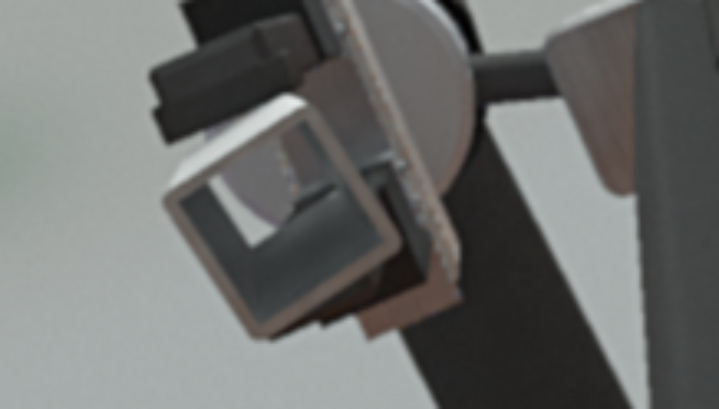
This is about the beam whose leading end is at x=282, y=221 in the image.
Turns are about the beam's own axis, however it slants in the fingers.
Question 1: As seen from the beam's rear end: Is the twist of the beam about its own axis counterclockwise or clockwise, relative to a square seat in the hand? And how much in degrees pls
Clockwise, 9°
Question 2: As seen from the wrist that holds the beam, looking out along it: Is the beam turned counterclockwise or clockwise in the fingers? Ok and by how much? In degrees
Clockwise, 9°
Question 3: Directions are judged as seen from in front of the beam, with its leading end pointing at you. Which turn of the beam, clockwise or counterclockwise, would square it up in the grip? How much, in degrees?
Clockwise, 9°
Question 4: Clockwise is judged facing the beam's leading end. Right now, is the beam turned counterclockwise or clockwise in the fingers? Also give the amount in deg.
Counterclockwise, 9°
